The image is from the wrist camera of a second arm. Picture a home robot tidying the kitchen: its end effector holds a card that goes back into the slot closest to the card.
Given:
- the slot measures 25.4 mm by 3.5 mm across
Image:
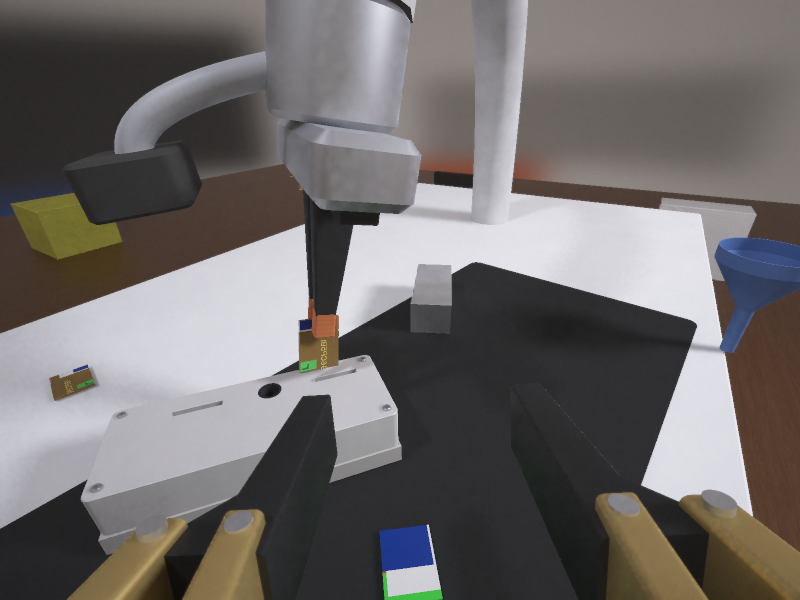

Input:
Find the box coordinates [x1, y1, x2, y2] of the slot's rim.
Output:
[313, 368, 356, 381]

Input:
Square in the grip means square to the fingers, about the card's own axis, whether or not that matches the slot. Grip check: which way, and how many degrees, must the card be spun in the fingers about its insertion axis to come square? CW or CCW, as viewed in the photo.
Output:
CW 13°

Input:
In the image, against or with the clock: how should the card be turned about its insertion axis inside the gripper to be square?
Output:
with the clock

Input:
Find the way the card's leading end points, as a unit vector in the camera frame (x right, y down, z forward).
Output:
[-0.05, 0.96, 0.27]

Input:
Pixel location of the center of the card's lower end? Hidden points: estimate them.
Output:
(319, 368)

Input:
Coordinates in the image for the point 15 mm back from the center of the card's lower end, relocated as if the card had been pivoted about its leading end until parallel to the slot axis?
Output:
(316, 348)

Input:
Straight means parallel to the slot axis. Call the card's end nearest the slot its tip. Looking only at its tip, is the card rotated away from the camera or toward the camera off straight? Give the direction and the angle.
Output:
Toward the camera, 11°

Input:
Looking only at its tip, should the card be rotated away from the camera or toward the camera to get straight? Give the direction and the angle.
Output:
Away from the camera, 11°

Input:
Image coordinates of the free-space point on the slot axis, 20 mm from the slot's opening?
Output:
(332, 347)

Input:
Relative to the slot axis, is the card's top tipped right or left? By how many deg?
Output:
Right, 7 degrees

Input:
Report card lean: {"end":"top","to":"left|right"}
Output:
{"end":"top","to":"right"}

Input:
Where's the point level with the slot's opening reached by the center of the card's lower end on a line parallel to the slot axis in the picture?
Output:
(320, 378)

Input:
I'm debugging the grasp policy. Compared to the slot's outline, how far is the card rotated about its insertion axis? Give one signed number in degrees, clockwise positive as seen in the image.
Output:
-14°
